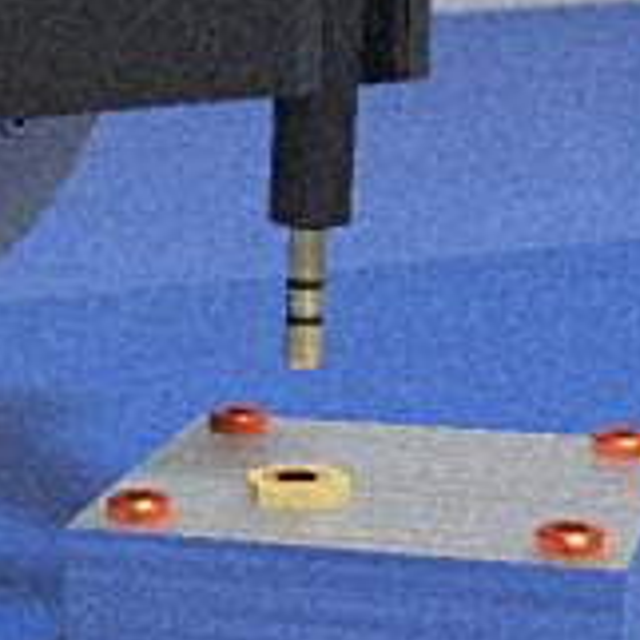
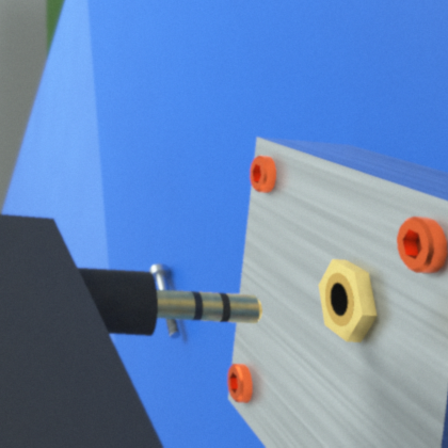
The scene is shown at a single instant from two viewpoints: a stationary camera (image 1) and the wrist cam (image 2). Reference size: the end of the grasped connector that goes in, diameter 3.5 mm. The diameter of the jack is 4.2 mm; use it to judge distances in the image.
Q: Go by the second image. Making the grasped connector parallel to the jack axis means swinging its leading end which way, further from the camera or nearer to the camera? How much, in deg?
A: further, 3°
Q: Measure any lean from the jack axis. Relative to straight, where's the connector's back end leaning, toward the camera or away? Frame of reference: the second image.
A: It's leaning away from the camera.
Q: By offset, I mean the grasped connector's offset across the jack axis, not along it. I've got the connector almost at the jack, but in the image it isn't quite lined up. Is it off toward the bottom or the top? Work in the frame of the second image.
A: bottom
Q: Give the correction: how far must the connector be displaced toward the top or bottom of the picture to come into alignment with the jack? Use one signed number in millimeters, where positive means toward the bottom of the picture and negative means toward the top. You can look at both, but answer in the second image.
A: -2.0 mm
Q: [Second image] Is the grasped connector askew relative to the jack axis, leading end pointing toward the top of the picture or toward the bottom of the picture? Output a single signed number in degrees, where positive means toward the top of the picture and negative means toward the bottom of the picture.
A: 1
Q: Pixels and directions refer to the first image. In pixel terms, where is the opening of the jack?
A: (296, 476)
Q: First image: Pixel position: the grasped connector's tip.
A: (301, 366)
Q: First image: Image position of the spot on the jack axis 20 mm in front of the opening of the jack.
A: (297, 273)
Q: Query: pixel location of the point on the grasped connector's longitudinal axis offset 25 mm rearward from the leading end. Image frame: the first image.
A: (314, 106)
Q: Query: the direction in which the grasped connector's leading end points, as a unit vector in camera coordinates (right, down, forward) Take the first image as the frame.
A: [0.00, 0.97, 0.24]
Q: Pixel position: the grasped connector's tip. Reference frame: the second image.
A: (258, 309)
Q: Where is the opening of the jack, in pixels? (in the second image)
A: (339, 299)
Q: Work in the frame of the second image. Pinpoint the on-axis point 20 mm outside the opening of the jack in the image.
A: (187, 287)
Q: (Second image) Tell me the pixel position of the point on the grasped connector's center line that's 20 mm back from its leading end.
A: (102, 300)
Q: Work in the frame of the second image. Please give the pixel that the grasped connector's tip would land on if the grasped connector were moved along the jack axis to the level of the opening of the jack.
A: (337, 315)
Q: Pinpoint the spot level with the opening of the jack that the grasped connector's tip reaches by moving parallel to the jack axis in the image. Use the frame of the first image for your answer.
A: (300, 471)
